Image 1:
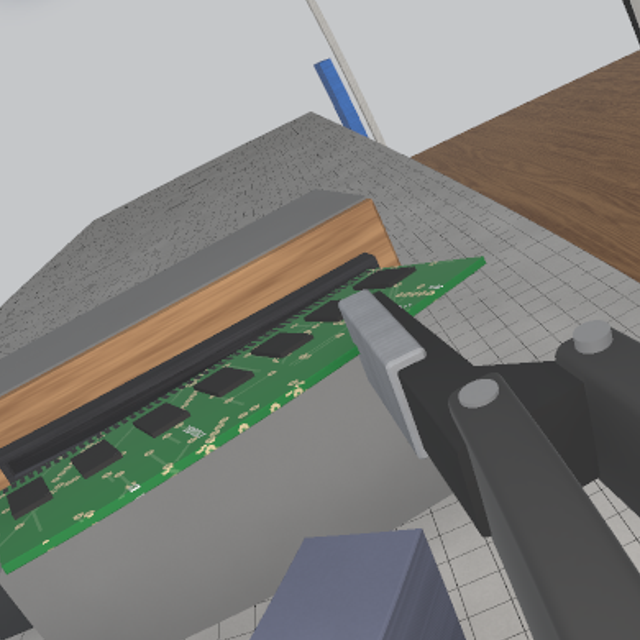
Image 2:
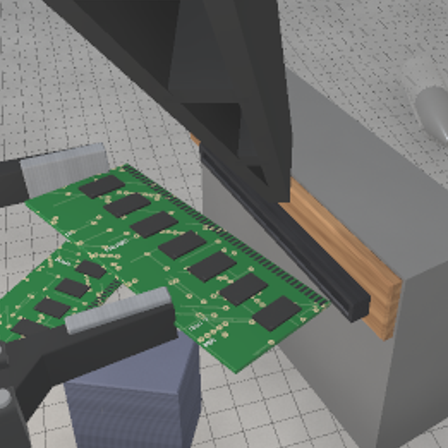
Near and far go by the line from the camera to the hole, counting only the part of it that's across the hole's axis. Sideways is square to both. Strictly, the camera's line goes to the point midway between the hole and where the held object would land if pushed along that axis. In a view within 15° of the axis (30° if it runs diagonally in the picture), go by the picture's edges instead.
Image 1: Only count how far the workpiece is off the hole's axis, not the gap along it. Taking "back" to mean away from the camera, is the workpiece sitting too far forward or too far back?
too far forward

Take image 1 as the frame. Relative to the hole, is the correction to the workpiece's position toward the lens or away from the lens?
Away from the lens

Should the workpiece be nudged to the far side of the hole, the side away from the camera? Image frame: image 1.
Yes

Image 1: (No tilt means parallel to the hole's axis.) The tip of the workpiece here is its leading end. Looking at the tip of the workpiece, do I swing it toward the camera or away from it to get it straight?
Toward

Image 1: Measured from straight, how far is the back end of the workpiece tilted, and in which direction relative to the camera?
6.8°, toward the camera

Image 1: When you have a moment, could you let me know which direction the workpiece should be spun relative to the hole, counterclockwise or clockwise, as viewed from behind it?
Counterclockwise

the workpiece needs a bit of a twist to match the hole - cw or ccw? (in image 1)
ccw

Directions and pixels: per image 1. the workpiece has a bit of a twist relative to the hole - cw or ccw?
cw

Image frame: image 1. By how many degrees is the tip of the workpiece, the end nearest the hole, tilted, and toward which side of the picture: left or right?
15.4° to the left

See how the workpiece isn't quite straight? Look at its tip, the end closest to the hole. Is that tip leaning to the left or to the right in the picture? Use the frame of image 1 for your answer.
Left
